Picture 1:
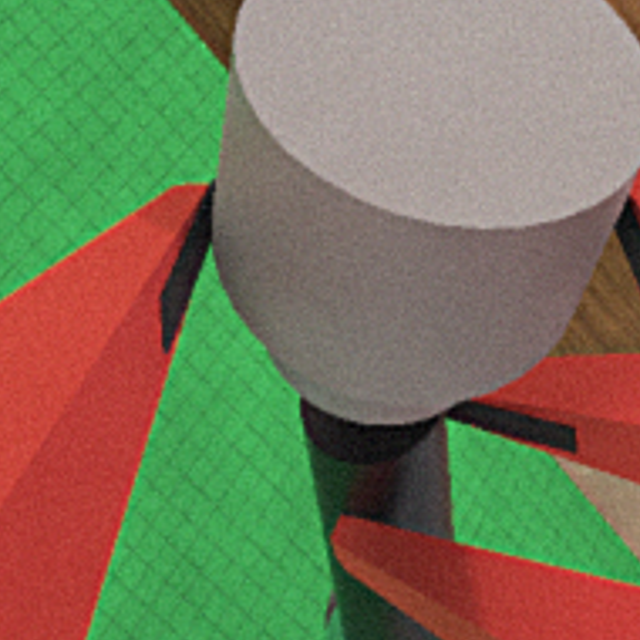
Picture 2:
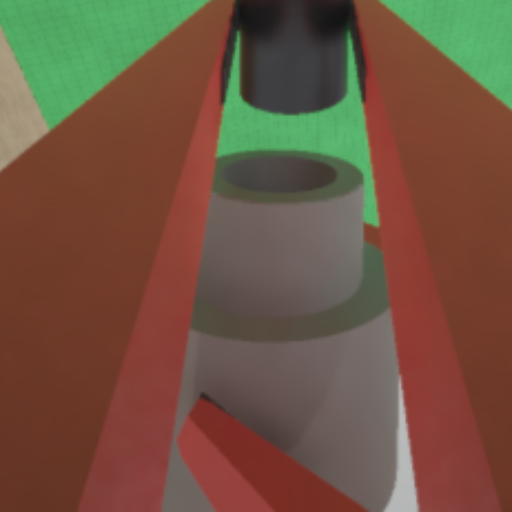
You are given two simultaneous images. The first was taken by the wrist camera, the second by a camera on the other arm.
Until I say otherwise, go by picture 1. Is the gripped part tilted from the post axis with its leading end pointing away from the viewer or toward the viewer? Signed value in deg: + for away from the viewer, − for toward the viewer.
+5
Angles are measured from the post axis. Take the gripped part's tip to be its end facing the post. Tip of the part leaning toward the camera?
No
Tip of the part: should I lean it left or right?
Right.
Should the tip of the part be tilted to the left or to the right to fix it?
The tip should be tilted to the right.
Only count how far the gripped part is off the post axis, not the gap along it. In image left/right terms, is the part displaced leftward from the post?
No
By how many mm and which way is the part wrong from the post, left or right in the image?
2 mm right
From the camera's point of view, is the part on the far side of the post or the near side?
The far side
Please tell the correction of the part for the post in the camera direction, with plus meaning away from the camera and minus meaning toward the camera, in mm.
-2 mm
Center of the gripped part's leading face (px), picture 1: (379, 309)
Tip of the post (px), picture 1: (372, 394)
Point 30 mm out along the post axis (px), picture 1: (354, 251)
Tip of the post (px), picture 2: (293, 88)
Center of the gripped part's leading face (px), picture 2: (279, 172)
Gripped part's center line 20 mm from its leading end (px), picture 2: (274, 287)
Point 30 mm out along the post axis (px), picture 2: (292, 237)
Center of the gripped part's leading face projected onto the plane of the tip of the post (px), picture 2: (280, 91)
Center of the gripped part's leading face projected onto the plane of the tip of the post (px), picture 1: (387, 382)
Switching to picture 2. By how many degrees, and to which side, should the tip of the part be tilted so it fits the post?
2° to the left
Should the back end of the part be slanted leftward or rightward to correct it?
It should be slanted rightward.
